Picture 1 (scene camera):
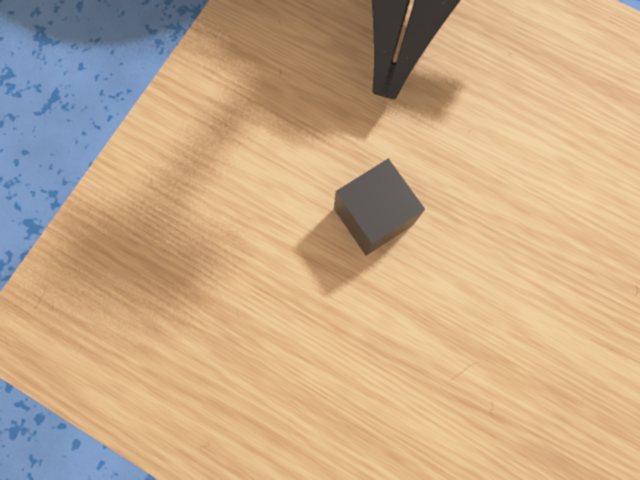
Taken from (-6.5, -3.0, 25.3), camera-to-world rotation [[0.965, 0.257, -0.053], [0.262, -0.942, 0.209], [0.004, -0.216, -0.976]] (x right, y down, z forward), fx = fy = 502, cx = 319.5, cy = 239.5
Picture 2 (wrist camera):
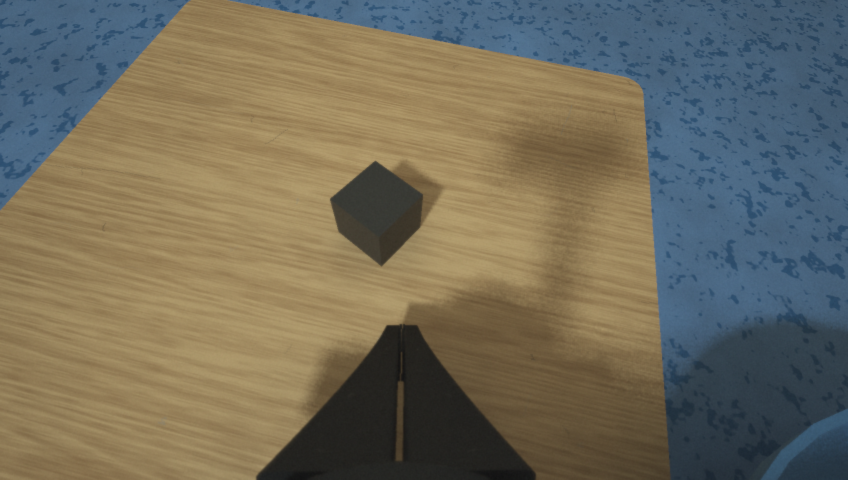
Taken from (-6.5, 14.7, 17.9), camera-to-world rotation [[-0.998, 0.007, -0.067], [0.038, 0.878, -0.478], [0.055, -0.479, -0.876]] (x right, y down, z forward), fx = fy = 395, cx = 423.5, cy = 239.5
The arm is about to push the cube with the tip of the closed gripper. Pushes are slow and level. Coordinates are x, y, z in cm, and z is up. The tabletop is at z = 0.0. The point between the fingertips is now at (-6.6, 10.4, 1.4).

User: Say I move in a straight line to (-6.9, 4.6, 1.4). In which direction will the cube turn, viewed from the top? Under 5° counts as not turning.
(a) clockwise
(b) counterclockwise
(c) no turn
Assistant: b

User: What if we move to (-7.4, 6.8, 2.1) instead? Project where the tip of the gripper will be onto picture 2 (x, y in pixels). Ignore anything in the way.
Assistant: (418, 254)

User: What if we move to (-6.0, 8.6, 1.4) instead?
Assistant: (387, 297)

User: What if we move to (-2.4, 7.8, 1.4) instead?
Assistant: (306, 281)
